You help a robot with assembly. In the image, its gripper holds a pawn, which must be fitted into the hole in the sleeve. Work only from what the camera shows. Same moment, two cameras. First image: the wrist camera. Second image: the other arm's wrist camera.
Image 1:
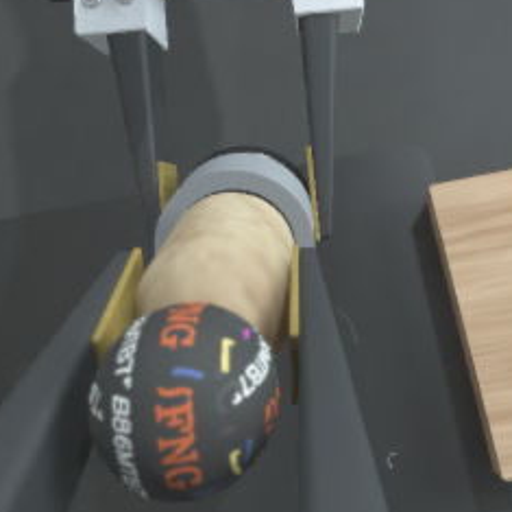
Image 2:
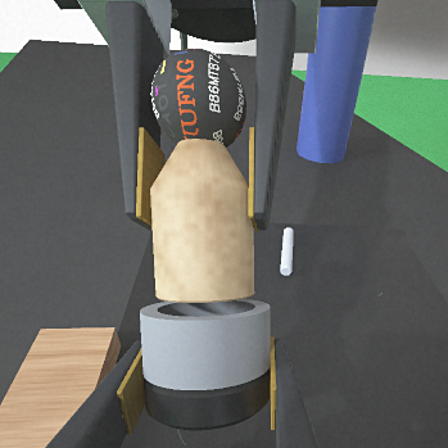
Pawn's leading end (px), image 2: (206, 295)
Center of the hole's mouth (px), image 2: (207, 307)
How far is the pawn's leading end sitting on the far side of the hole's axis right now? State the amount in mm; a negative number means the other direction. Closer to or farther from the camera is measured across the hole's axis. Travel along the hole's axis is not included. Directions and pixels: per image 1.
-0.5
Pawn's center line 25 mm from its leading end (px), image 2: (203, 202)
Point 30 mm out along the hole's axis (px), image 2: (204, 196)
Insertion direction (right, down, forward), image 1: [-0.05, -0.22, 0.97]
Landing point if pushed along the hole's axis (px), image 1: (235, 245)
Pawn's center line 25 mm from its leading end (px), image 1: (215, 306)
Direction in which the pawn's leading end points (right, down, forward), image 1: [-0.05, -0.22, 0.97]
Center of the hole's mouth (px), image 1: (235, 247)
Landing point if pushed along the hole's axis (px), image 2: (207, 307)
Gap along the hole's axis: 3.4 mm
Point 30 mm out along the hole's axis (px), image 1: (213, 314)
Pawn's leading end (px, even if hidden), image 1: (233, 251)
